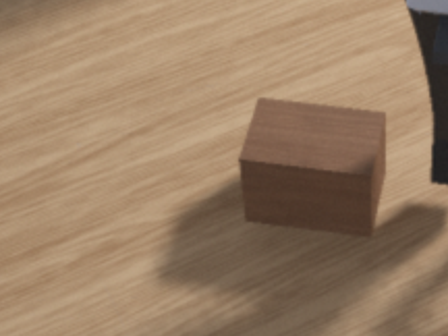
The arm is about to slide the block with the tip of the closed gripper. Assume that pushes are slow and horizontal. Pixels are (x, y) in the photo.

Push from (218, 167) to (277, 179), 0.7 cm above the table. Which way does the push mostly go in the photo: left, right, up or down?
right

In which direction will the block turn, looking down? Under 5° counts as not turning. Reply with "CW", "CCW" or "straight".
straight
